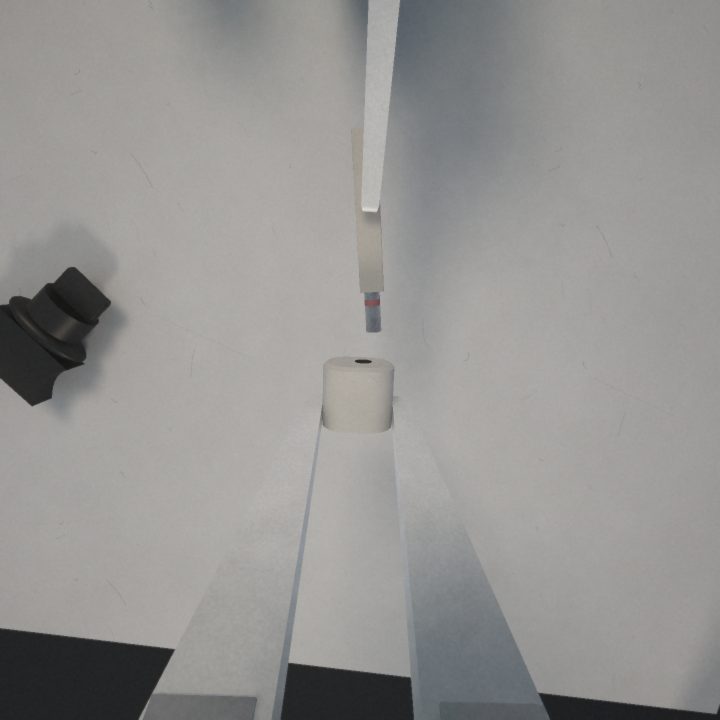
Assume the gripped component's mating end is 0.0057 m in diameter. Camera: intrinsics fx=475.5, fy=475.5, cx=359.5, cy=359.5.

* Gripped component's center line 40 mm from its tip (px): (368, 220)
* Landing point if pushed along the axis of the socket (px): (373, 350)
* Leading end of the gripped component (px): (373, 331)
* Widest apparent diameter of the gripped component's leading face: 15 px
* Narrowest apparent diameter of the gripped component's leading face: 3 px
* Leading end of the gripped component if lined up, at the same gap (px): (364, 340)
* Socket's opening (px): (363, 361)
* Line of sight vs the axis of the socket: 76.0°
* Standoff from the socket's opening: 7.2 mm
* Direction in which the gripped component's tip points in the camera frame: [0.06, 0.97, 0.26]

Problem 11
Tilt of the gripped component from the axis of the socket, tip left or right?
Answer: Right
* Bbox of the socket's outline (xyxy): [354, 359, 371, 363]

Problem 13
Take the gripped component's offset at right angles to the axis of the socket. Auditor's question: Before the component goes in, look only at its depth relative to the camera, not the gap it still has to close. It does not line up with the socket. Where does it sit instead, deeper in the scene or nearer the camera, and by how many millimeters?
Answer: Deeper in the scene, 18.2 mm
